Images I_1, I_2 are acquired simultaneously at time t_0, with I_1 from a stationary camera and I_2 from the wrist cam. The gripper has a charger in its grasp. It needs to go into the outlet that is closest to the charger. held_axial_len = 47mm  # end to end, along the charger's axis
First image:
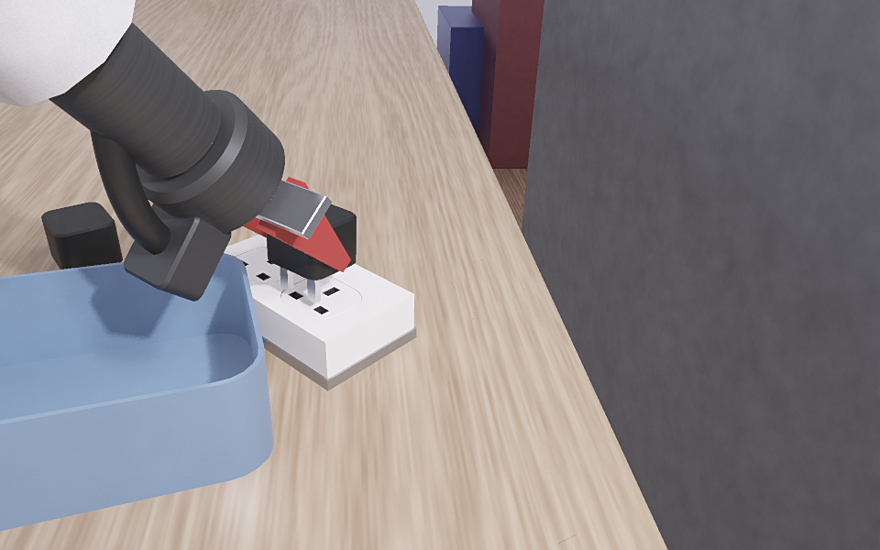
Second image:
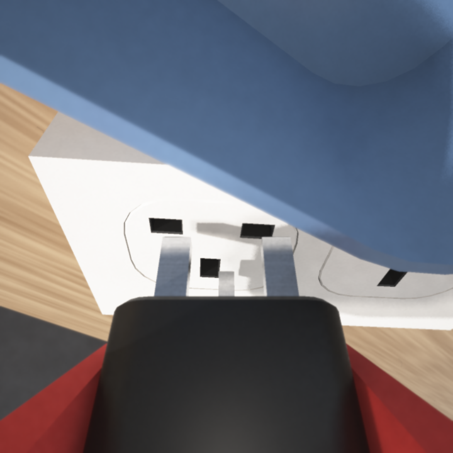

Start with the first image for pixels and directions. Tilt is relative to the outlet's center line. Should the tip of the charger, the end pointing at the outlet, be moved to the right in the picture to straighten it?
Yes

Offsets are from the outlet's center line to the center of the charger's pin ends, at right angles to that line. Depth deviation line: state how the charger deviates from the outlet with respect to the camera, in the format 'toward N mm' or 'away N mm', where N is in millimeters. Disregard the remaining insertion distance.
away 1.8 mm

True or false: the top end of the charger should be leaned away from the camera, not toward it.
False

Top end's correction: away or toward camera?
toward

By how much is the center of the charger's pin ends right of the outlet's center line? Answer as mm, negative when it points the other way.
-4.4

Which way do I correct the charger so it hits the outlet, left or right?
right

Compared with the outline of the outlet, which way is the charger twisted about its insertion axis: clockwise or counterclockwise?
It's twisted counterclockwise.

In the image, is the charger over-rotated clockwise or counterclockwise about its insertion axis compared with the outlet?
counterclockwise
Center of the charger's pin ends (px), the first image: (313, 288)
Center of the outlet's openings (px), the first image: (321, 296)
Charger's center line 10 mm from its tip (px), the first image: (312, 272)
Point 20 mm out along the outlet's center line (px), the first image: (319, 266)
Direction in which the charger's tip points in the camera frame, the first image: [-0.06, 0.89, 0.45]
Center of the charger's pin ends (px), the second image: (226, 262)
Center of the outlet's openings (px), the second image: (210, 252)
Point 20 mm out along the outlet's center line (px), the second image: (206, 324)
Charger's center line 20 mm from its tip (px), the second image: (226, 343)
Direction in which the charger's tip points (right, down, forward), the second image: [0.00, -0.79, 0.62]
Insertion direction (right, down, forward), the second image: [0.02, -0.75, 0.66]
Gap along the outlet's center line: 4.6 mm
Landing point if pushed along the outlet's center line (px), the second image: (226, 247)
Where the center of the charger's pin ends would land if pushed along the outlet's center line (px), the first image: (313, 295)

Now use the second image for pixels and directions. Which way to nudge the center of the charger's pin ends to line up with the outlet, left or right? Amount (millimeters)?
4.1 mm left

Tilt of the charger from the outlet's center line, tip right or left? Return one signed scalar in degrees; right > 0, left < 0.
-1
